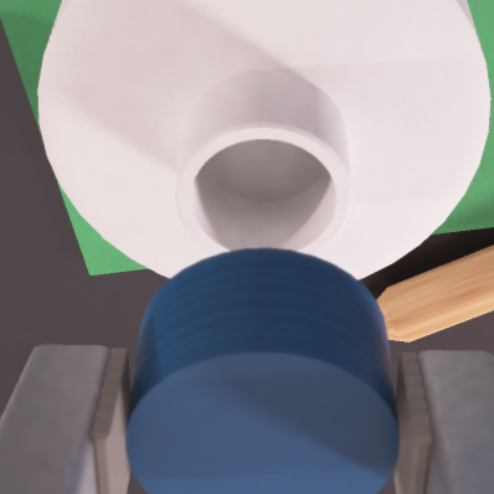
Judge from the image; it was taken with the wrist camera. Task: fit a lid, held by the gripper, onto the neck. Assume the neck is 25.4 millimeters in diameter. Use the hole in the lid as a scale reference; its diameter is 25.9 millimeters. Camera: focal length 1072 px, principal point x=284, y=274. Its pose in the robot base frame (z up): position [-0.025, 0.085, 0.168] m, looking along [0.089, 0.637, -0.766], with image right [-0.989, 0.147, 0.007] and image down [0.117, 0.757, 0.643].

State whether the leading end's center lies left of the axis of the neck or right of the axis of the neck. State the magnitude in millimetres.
0 mm

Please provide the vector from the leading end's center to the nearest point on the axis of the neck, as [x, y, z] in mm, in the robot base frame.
[0.0, -1.1, 0.0]

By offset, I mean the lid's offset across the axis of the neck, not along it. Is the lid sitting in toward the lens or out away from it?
out

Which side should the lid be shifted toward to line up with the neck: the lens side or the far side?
the lens side

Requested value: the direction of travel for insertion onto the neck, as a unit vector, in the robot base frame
[0.00, 0.00, -1.00]
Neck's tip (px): x=263, y=200
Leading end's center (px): x=263, y=342
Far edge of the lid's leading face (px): x=262, y=425
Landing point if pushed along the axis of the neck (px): x=265, y=206
